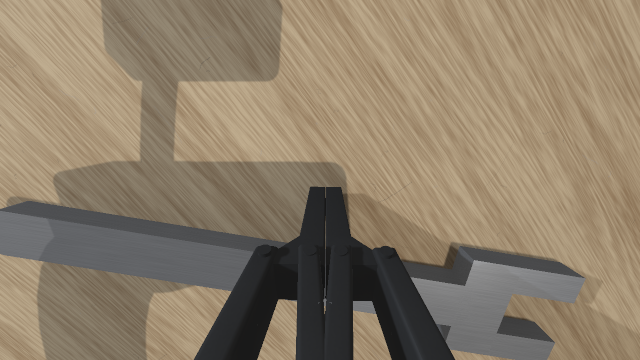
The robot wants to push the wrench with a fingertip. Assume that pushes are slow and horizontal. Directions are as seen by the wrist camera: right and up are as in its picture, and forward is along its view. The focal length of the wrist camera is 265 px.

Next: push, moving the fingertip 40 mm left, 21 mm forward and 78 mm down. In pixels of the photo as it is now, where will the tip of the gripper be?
(255, 334)

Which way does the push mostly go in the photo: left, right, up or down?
down

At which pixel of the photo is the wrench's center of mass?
(310, 274)

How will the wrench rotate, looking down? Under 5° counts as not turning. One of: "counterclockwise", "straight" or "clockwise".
counterclockwise

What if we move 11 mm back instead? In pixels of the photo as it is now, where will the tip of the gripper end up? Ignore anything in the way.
(326, 204)

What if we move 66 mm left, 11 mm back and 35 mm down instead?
(183, 279)
